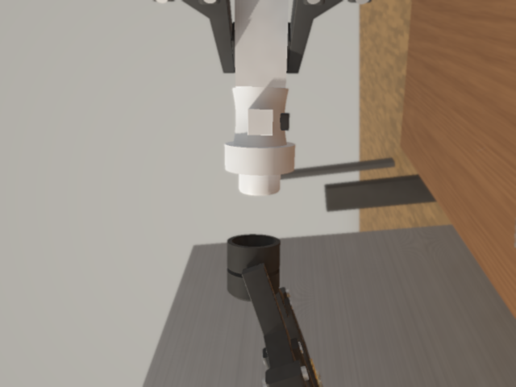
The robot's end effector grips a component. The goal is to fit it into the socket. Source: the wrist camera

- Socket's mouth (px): (253, 240)
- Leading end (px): (259, 190)
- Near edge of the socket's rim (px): (253, 246)
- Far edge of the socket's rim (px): (253, 235)
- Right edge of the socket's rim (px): (275, 240)
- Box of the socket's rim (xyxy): [231, 235, 275, 246]
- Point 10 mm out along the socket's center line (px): (253, 218)
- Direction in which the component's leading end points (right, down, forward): [-0.01, 0.96, 0.28]
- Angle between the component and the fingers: 54.9°
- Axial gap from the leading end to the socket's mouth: 22.1 mm
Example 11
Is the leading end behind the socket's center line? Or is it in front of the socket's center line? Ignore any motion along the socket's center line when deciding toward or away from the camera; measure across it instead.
Behind
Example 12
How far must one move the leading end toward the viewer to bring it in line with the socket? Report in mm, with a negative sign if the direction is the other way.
9.1
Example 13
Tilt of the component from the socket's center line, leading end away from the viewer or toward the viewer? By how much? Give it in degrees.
Away, 8.9°
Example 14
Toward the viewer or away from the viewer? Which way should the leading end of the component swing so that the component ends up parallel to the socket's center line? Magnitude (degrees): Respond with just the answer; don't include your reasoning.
Toward, 8.9°
